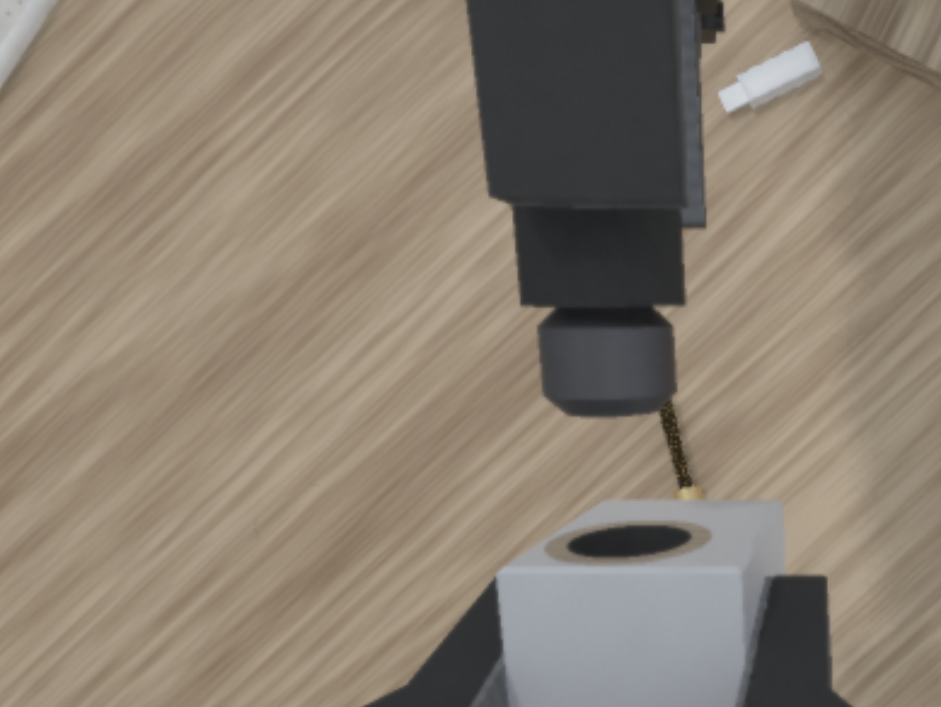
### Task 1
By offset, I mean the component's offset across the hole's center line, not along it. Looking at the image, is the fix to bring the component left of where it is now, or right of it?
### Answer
The fix is to bring it right.

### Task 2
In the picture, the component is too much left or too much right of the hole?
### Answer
Too much left

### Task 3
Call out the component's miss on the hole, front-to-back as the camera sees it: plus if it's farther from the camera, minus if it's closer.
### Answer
-4.9 mm

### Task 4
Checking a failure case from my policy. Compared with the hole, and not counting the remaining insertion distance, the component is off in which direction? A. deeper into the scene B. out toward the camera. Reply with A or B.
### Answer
B

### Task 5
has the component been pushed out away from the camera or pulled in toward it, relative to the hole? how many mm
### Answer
pulled in toward the camera, 4.9 mm
